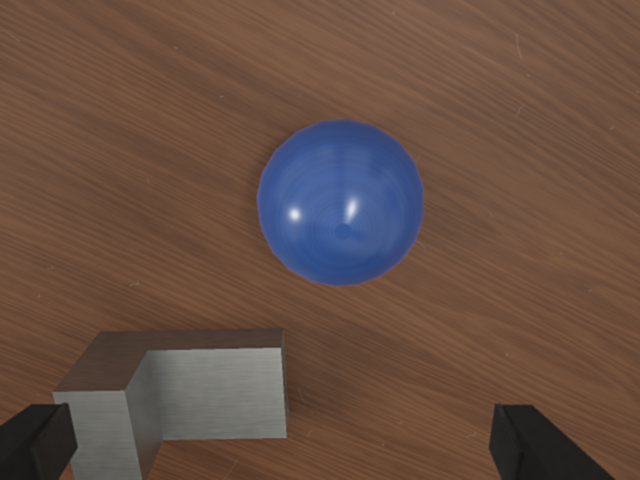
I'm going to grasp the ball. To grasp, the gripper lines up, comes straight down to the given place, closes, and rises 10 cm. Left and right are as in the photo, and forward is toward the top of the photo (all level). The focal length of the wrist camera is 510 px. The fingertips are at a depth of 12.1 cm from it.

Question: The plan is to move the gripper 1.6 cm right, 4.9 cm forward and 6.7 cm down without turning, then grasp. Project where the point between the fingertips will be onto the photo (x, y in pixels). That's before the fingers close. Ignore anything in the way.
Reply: (343, 161)

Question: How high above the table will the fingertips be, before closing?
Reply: 2.8 cm

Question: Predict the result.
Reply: It's held firmly, and lifts cleanly.
